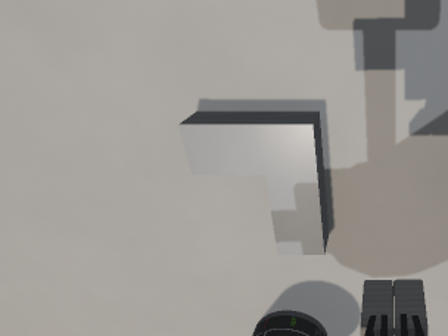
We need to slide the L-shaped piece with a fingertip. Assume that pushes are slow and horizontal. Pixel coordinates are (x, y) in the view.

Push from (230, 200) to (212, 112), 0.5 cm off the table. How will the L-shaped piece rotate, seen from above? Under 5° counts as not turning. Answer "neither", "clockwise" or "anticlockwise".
clockwise
